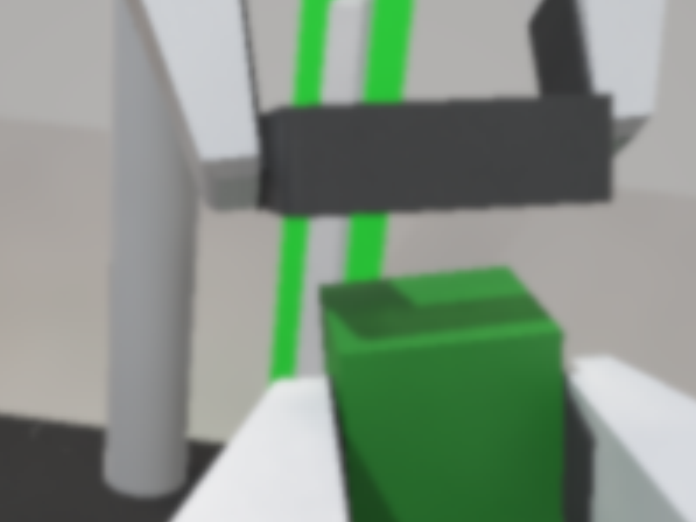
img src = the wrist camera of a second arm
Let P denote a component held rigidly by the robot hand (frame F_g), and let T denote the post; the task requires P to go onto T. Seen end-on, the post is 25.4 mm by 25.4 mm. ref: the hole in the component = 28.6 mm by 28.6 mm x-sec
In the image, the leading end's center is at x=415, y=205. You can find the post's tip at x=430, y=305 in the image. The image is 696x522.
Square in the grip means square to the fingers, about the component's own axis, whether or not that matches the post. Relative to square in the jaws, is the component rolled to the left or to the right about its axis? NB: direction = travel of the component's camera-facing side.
right
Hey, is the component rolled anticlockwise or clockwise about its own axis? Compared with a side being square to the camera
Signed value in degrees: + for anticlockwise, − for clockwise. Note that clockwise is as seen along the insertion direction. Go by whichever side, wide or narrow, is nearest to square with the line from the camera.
14
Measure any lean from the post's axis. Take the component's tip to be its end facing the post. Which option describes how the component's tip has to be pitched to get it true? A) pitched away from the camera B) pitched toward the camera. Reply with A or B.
A
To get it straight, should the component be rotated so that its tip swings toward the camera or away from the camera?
Away from the camera
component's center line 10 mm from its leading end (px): x=413, y=119
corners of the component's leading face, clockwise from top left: x=252, y=207, x=511, y=194, x=618, y=202, x=286, y=219
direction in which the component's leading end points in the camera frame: [0.04, 0.98, 0.18]
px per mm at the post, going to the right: 8.2
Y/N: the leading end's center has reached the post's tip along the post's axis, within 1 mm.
no
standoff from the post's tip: 12 mm
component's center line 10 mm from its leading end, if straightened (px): x=411, y=121
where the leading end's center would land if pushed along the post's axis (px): x=419, y=301
